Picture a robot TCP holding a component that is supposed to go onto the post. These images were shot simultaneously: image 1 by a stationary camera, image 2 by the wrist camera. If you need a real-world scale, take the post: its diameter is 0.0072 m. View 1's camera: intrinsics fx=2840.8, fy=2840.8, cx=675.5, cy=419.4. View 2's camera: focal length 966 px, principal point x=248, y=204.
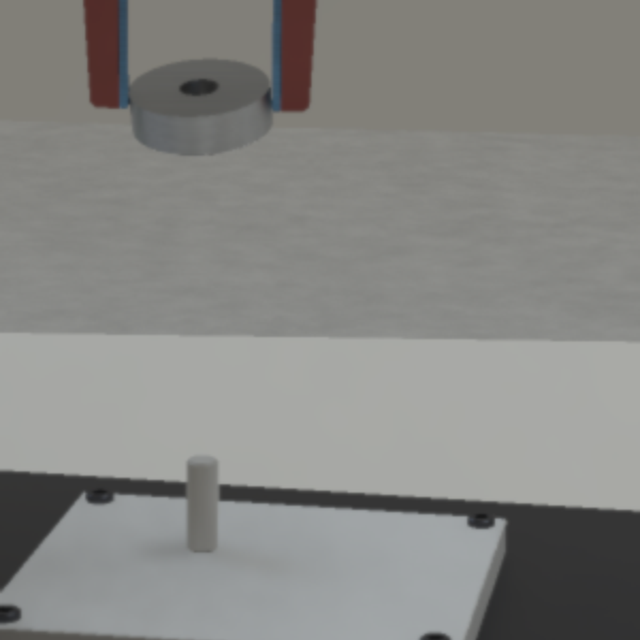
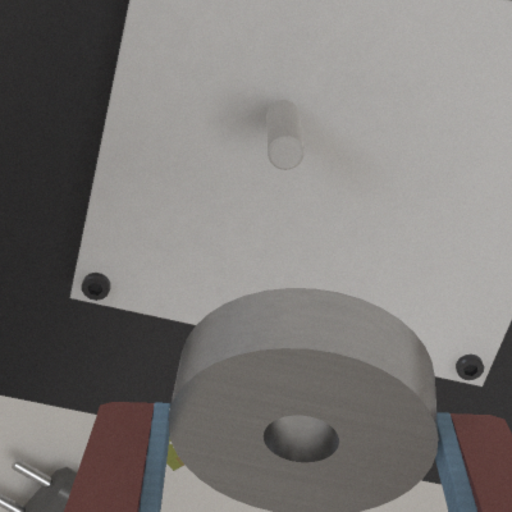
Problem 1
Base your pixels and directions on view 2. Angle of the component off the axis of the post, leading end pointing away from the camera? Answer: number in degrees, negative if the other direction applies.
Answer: -13.0

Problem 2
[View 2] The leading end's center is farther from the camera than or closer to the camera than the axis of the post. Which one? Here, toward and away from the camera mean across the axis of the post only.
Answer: closer

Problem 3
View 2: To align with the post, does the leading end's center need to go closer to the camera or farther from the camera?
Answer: farther

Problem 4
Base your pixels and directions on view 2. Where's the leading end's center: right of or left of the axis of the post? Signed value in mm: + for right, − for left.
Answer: 0.4

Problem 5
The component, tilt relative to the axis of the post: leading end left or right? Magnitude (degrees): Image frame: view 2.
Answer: 6.9 deg right
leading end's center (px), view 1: x=203, y=125
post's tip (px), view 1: x=202, y=459
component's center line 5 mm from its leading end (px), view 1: x=201, y=105
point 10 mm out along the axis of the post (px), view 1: x=202, y=417
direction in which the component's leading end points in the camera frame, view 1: [0.01, 0.86, 0.51]
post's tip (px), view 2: x=285, y=154
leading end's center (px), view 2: x=306, y=376
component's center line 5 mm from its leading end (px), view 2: x=303, y=409
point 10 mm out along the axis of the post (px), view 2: x=287, y=175
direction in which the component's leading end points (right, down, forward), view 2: [0.11, -0.64, 0.76]
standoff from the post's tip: 77.1 mm
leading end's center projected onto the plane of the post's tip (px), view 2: x=287, y=138
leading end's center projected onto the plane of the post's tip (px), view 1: x=202, y=454
